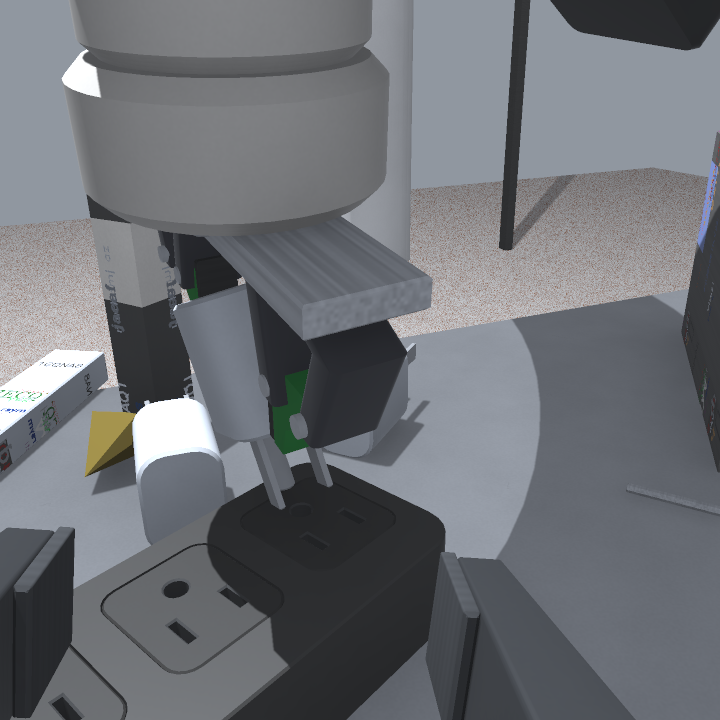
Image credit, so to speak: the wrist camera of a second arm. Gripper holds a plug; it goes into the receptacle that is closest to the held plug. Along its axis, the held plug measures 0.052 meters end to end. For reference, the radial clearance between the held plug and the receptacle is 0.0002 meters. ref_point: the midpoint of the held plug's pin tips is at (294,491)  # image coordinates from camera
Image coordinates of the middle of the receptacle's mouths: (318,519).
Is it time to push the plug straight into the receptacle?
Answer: No. Swing the plug's tail end 15° right and 15° toward the camera, pivoting on its tip. Twist it 19° counterclockwise, as seen from its tail end. Move the plug 5.2 mm right and 6.3 mm toward the camera. Then guide it straight in.
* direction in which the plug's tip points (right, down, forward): [0.29, 0.94, 0.16]
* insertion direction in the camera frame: [0.01, 0.92, 0.40]
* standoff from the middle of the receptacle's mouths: 4.0 mm
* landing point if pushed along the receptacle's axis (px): (295,505)
